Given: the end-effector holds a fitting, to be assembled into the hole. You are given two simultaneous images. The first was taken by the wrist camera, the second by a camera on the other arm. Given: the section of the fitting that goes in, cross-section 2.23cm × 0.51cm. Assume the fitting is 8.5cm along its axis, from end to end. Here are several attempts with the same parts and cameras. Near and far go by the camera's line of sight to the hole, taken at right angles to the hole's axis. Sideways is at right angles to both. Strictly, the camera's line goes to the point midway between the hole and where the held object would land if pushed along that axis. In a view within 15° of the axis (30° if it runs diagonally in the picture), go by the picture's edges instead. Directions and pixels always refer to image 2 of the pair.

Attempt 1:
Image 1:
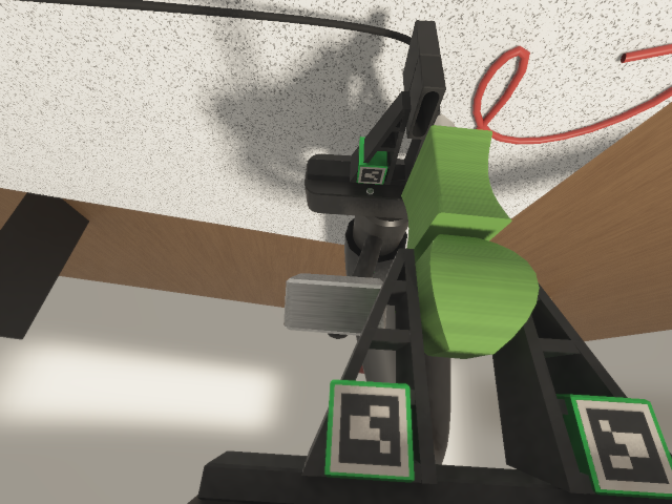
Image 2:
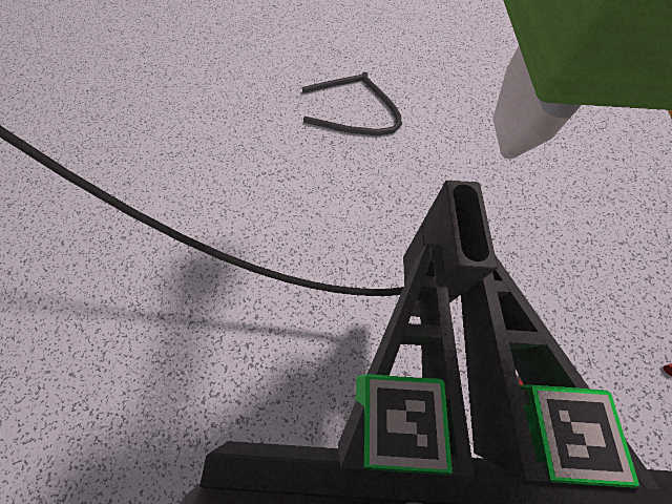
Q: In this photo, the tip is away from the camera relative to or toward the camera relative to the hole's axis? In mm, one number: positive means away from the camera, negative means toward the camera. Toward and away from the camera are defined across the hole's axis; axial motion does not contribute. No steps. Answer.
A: +7.6
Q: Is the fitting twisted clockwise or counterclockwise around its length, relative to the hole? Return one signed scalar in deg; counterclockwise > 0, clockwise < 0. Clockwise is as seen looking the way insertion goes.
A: -1.5
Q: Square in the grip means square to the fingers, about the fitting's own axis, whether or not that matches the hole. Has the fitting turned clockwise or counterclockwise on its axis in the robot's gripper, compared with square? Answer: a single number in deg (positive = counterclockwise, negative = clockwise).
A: -1.5
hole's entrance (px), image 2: (470, 220)

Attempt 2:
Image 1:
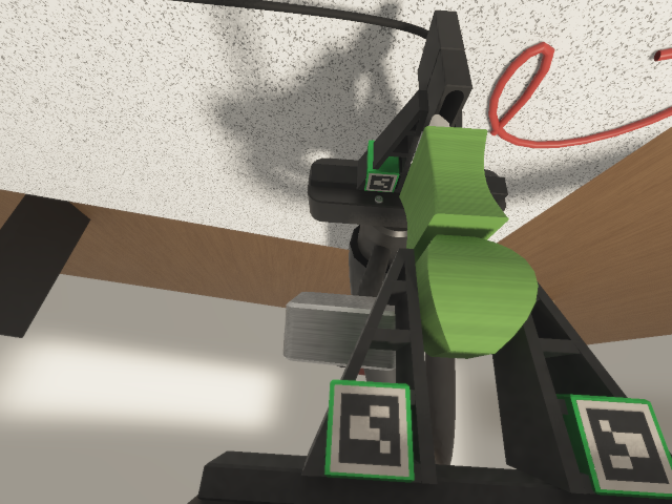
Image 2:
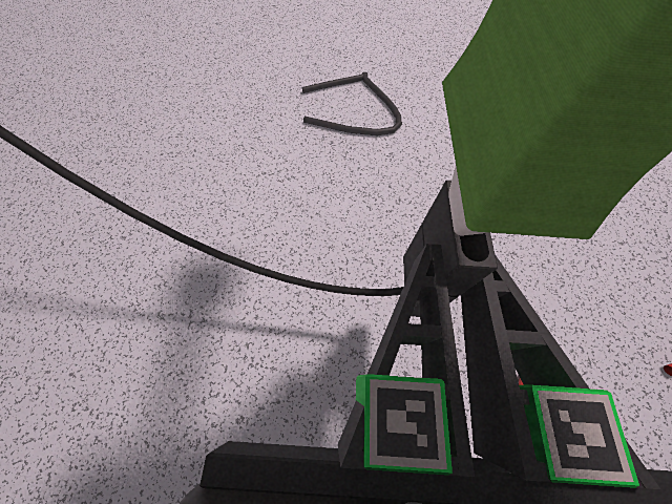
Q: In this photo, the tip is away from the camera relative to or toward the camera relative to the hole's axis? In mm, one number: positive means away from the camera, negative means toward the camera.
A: -4.3
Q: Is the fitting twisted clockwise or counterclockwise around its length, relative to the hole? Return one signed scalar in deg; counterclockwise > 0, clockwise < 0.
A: 0.0
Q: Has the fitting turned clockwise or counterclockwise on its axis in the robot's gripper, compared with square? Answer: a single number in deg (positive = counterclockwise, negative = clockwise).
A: 0.0
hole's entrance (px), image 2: (470, 220)

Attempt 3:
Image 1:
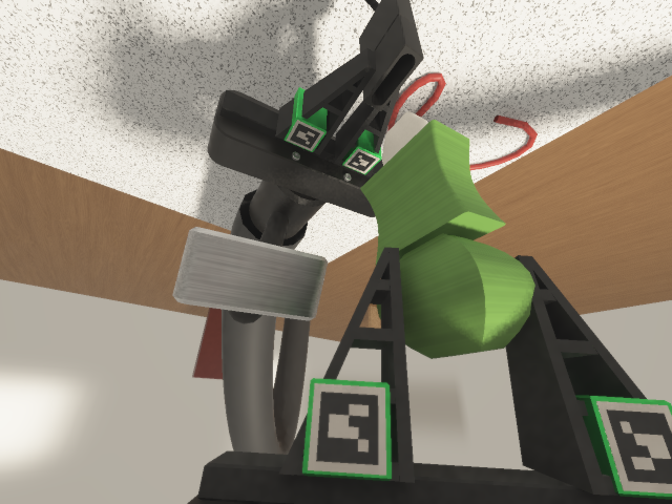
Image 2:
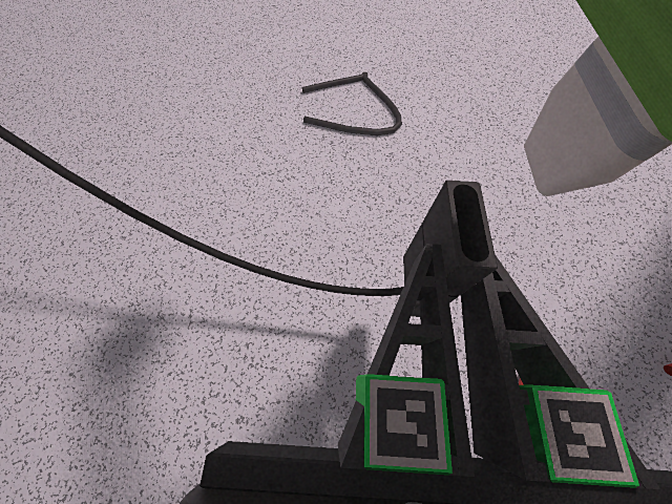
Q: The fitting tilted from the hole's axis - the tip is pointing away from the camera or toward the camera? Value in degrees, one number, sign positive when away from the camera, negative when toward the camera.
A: -5.8
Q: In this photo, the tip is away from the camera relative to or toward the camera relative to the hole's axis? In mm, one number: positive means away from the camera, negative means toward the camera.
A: -0.1
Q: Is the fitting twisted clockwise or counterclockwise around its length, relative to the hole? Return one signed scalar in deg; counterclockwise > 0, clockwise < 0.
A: -1.7
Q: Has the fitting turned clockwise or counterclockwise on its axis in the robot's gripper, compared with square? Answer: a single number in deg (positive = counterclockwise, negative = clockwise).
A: -31.1
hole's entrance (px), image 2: (470, 220)

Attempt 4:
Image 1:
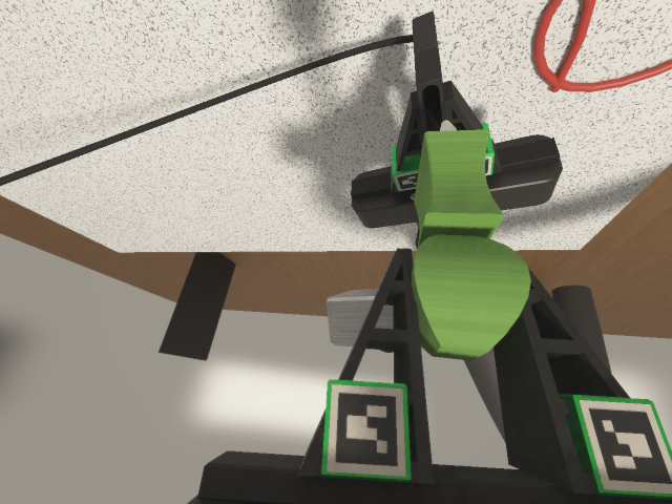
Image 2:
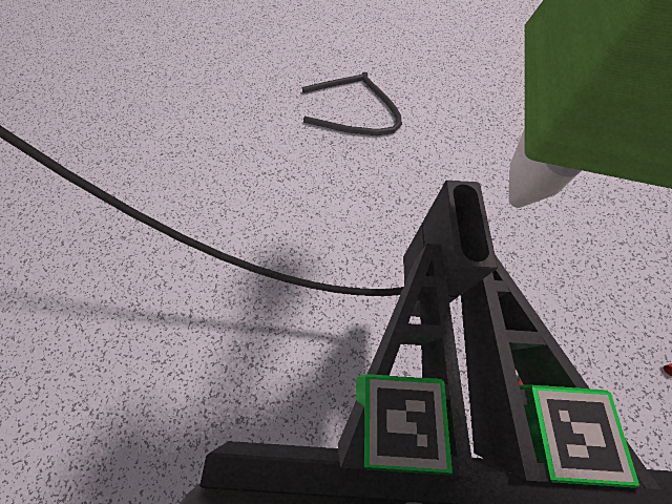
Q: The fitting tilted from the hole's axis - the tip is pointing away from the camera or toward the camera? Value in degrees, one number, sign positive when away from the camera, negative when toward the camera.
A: -0.6
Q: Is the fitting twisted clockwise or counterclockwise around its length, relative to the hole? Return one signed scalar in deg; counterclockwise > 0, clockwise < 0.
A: -14.3
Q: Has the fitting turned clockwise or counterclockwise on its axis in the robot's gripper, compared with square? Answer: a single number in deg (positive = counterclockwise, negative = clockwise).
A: +9.8
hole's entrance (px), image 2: (470, 220)

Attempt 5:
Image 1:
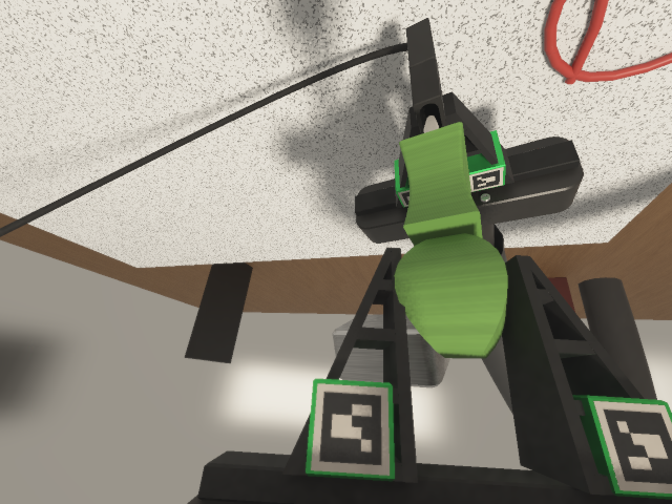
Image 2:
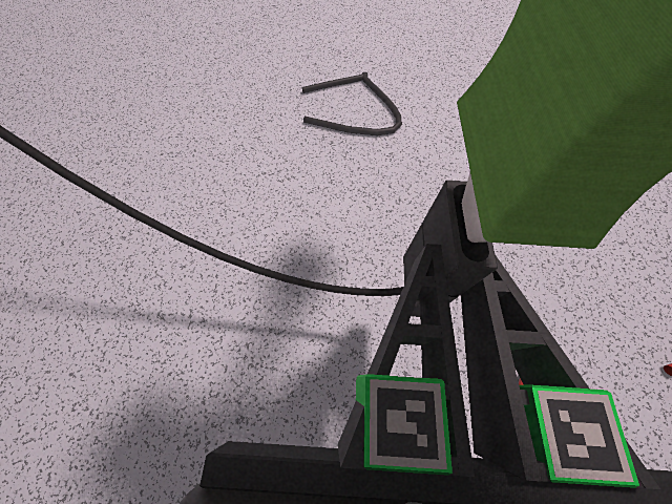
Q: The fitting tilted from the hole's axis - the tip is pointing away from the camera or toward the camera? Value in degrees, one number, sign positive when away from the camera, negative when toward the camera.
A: 0.0
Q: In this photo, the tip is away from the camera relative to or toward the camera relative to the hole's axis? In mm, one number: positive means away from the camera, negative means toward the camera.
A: 0.0
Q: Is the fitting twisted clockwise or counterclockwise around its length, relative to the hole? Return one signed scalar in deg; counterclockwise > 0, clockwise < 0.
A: 0.0
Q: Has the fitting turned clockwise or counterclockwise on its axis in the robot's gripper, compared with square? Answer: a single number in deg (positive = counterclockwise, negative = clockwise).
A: +28.4
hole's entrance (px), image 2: (470, 220)

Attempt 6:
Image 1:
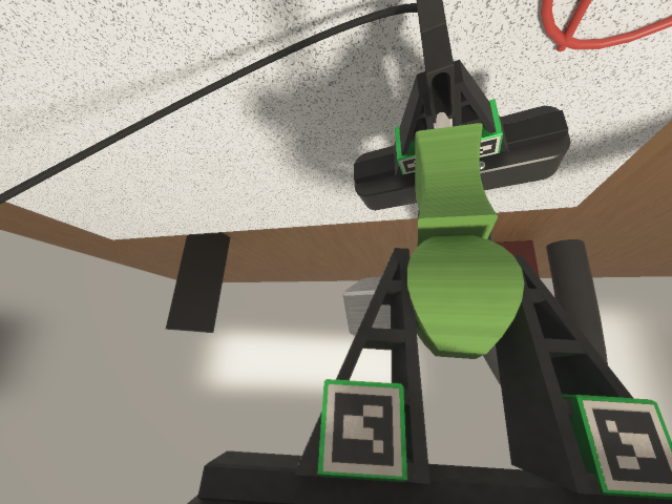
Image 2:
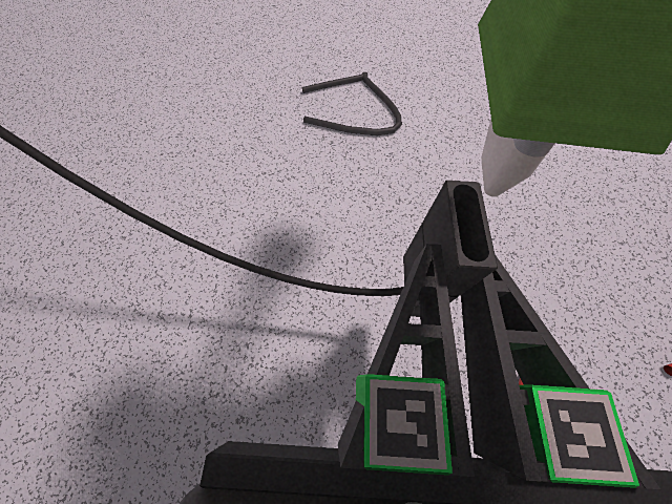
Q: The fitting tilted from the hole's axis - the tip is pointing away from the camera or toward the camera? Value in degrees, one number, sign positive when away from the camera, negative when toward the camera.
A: -3.8
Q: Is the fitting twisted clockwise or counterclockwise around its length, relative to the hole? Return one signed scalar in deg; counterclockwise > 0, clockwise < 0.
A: -8.7
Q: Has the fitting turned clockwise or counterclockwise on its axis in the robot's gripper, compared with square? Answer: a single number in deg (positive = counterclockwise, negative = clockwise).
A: +15.7
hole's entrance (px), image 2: (470, 220)
